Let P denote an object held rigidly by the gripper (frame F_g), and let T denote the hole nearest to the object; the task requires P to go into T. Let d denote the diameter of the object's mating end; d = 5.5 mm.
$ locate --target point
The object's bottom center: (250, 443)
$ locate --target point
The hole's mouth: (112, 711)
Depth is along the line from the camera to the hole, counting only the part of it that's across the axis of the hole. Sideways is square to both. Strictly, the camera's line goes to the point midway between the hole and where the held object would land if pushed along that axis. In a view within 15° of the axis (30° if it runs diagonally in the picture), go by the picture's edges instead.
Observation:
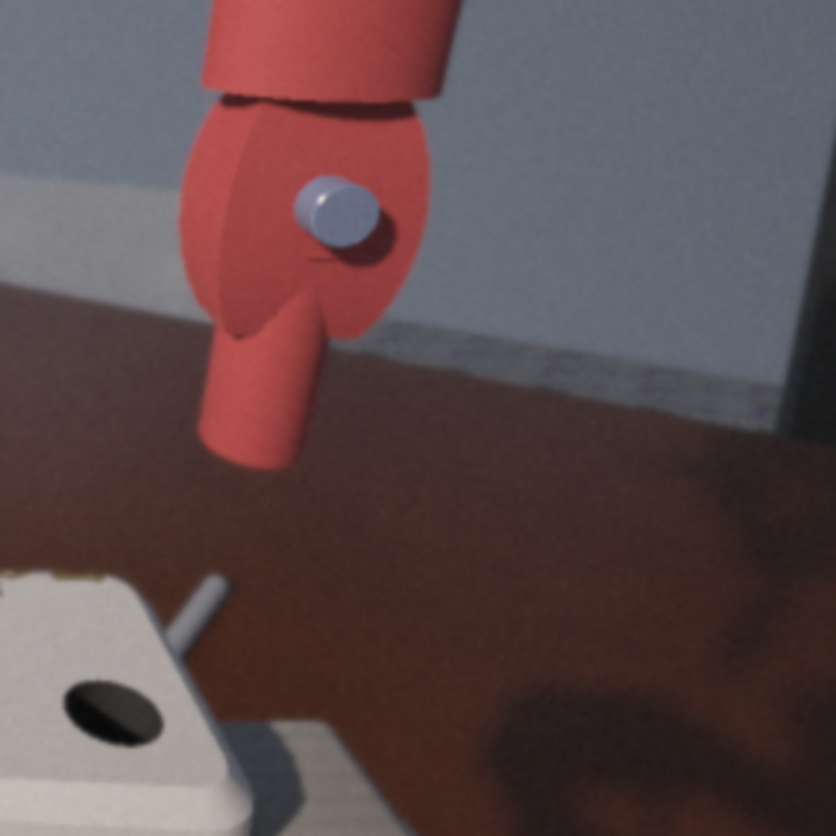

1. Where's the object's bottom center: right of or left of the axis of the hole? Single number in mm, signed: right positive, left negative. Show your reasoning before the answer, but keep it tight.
Bottom at (250, 443), hole at (112, 711)
Gap along the axis ≈ 18.6 mm
Pushed straight in, it lands at (223, 731)
Its miss has a component of 114.2 px right
Scale that way ≈ 18.07 px/mm
Offset = 114.2 / 18.07 = 6.3 mm
So: +6.3

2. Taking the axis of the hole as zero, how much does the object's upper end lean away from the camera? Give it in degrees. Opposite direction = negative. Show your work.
If it were straight, the object would be seen about 69° from end-on
It's seen about 62° from end-on
Its upper end leans 69 - 62 = 7° toward the camera, so its bottom points away from the camera
So: -7

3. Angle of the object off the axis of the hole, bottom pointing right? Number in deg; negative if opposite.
-4
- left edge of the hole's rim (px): (63, 697)
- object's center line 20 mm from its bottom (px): (316, 96)
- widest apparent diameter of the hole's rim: 105 px
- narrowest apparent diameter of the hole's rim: 61 px
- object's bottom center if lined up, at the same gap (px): (132, 431)
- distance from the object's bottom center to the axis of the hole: 6.4 mm
